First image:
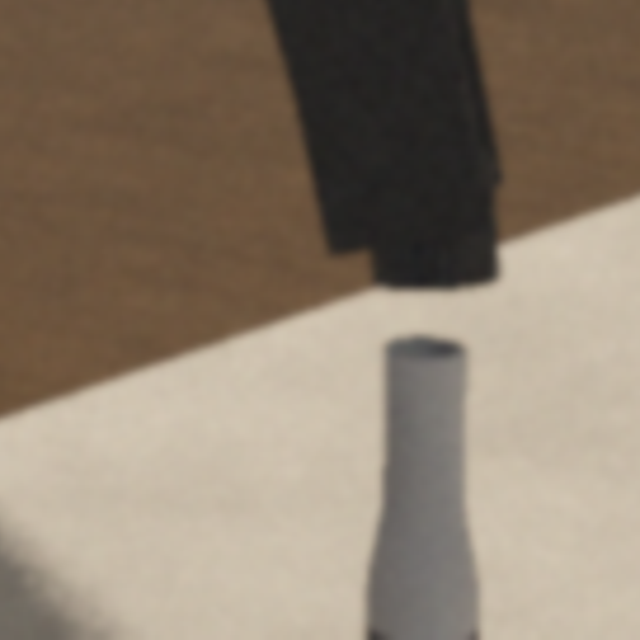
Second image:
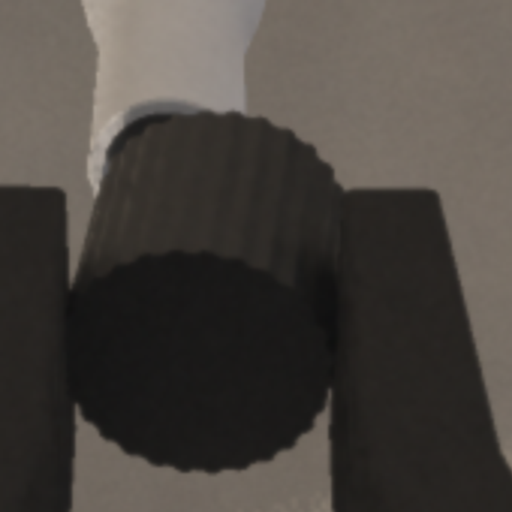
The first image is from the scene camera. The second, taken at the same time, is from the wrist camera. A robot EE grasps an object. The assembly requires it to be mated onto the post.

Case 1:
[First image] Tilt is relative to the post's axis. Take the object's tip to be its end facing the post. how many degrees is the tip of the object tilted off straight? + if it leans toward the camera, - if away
+6°
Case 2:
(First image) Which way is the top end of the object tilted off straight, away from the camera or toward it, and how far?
Away from the camera, 6 degrees
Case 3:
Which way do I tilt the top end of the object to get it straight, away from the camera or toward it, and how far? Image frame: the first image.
Toward the camera, 6 degrees
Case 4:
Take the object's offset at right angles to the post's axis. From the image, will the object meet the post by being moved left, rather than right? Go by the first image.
Yes
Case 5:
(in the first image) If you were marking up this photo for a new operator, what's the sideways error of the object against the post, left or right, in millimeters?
Right, 1.2 mm
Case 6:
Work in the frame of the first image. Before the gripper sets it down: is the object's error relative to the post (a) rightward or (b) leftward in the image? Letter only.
a
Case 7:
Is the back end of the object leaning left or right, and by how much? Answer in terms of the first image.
Left, 4°
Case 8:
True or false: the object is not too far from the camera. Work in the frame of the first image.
True
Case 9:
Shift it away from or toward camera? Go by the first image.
Away
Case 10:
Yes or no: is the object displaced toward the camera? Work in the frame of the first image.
Yes
